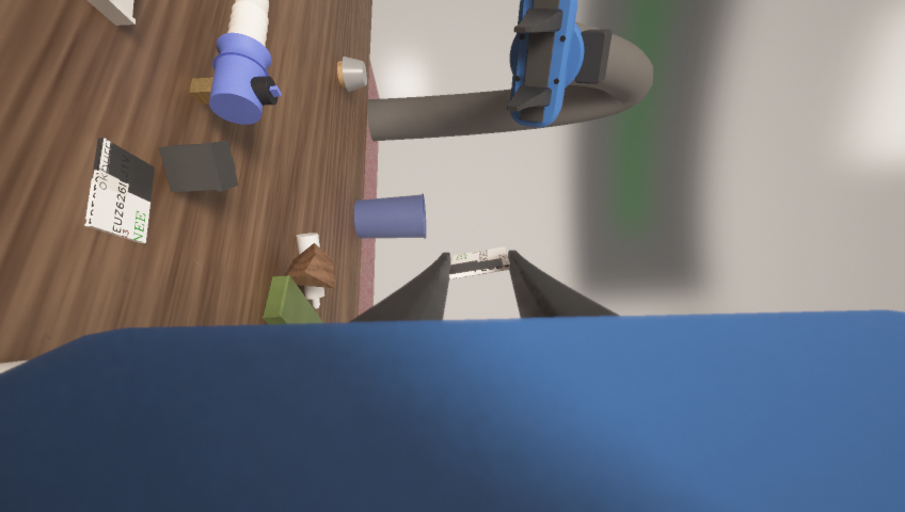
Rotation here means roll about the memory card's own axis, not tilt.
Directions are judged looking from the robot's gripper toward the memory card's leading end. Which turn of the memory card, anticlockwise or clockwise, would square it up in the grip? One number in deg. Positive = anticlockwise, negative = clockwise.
-7.9
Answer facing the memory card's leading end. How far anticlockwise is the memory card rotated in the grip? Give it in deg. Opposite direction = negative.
-7.9
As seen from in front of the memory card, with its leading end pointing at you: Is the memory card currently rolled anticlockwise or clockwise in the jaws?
Clockwise
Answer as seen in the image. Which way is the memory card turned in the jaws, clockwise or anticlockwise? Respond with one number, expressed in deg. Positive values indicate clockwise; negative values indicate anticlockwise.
-7.9
